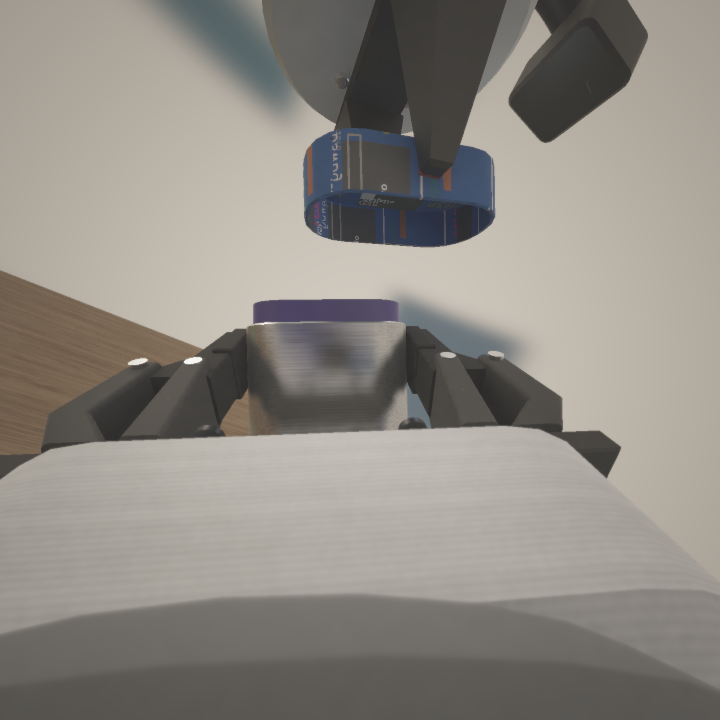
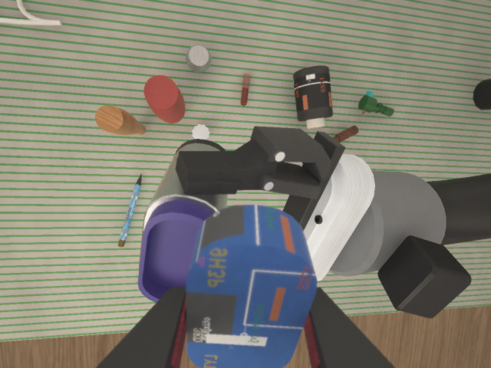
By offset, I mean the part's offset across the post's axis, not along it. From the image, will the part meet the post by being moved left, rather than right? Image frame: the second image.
Yes
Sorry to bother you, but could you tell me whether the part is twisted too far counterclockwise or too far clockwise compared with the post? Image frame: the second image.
Counterclockwise
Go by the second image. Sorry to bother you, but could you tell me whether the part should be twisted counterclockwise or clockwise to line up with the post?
Clockwise
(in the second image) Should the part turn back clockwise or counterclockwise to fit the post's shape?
clockwise
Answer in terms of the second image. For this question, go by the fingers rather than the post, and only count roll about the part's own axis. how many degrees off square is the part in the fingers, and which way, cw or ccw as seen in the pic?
5.9° cw
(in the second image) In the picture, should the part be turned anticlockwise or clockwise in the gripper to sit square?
anticlockwise
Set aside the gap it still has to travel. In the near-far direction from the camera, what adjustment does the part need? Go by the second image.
Move it farther from the camera.
